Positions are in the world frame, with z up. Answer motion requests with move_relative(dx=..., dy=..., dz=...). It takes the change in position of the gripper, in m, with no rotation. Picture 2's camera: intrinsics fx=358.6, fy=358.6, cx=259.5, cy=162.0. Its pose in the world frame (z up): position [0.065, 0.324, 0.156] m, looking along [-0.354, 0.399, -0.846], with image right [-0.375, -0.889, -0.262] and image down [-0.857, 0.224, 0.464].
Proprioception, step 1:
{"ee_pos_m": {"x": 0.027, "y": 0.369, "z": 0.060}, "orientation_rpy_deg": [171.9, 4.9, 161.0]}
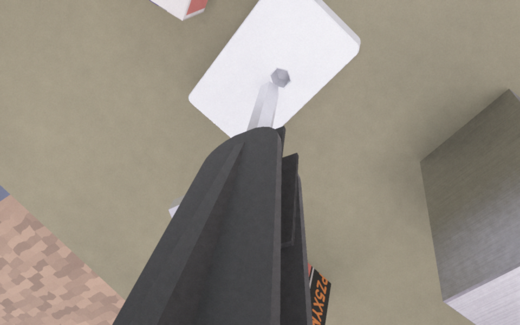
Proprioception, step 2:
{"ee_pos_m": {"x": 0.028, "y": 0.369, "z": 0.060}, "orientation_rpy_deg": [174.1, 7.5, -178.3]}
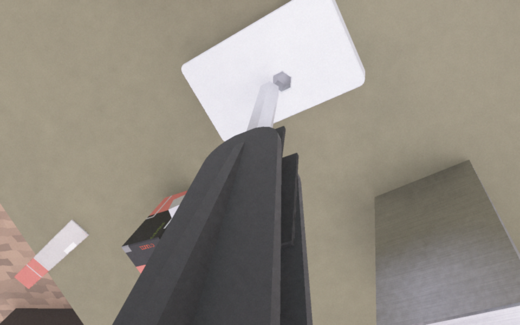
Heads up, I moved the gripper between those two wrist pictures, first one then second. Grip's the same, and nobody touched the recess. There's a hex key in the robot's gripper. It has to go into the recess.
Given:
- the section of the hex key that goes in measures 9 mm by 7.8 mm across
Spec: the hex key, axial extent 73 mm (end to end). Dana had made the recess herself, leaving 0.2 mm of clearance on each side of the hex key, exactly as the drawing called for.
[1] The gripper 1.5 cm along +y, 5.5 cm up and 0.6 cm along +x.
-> move_relative(dx=0.006, dy=0.015, dz=0.055)
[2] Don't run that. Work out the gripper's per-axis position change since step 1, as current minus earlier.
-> {"x": 0.001, "y": 0.000, "z": 0.000}
